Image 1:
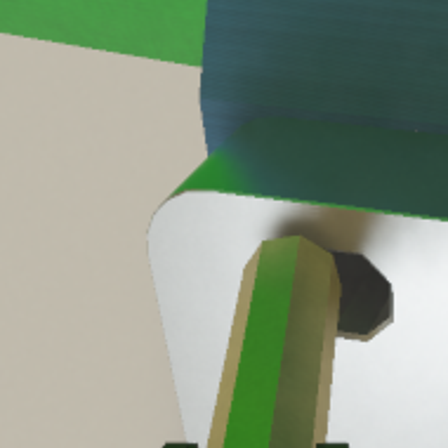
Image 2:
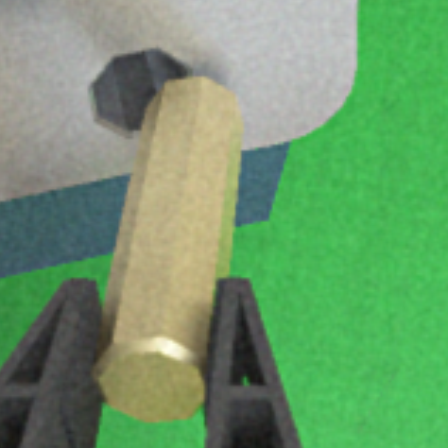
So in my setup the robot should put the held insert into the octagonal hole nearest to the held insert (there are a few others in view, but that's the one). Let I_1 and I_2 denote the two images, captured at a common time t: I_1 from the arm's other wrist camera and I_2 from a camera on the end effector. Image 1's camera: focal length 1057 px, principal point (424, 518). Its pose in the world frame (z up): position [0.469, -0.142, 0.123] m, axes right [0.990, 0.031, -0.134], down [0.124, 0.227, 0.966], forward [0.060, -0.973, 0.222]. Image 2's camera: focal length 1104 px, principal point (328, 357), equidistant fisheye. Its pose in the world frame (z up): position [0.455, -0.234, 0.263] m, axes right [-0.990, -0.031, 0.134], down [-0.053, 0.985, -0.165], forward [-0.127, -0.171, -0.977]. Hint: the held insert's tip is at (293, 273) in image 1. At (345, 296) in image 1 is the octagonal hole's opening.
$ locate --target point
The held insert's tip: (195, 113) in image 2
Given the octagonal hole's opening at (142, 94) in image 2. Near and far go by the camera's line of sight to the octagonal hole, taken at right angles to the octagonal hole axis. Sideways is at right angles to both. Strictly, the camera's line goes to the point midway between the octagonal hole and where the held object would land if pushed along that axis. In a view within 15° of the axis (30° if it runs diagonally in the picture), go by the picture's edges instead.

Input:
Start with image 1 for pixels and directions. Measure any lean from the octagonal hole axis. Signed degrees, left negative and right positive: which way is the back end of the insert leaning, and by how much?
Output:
+15.4°
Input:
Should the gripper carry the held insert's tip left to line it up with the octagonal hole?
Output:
No
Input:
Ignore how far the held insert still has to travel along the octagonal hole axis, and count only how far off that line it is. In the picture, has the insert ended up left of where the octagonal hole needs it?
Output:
Yes
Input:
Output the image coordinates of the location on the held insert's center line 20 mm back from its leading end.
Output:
(279, 365)
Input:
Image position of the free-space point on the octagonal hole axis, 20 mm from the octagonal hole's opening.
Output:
(292, 377)
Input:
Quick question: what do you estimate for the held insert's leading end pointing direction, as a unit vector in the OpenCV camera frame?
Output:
[0.00, -0.73, 0.69]
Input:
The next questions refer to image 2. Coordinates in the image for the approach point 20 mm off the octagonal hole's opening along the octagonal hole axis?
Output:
(168, 190)
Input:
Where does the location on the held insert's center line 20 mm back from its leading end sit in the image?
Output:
(180, 206)
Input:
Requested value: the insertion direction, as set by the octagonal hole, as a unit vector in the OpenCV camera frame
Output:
[-0.28, -0.74, 0.61]
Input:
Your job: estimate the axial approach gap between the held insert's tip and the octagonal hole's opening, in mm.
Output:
1.7
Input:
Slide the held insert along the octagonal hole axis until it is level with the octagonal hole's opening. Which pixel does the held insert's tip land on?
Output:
(193, 105)
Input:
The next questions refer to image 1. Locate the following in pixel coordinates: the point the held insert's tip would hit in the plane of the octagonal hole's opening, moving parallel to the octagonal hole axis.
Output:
(297, 267)
